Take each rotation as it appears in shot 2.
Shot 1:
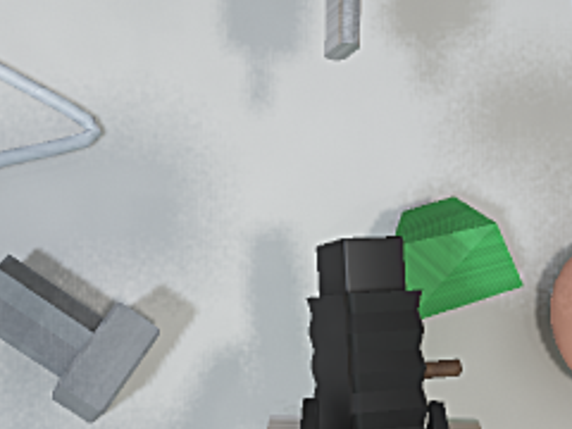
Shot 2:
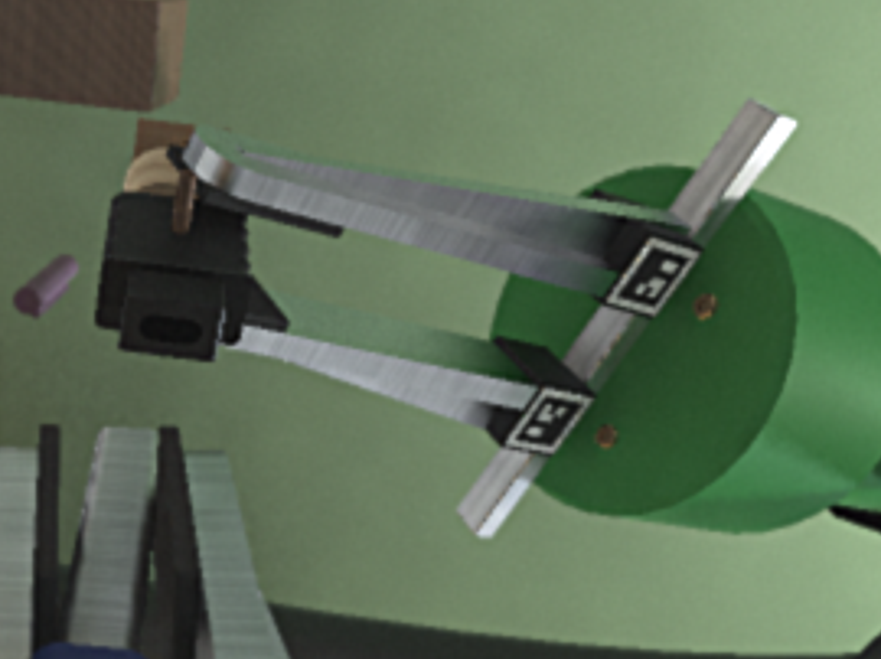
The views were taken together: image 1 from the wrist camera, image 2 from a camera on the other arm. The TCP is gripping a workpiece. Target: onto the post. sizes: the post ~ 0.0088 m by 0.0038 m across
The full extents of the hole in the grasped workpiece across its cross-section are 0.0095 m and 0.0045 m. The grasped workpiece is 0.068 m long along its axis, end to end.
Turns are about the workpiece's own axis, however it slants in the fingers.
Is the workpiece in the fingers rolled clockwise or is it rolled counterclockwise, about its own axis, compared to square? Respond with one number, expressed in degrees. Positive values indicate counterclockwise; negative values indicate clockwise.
17
